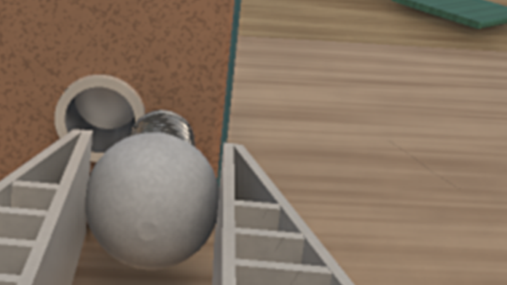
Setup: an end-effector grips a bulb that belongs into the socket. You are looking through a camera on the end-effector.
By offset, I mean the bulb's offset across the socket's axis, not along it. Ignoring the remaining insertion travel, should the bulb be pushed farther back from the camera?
No.
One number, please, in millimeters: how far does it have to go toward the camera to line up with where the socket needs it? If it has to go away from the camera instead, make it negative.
+0.6 mm
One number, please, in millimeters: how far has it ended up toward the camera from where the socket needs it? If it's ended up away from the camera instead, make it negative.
-0.6 mm
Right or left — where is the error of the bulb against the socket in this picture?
Right
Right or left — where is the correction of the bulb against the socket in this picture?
Left
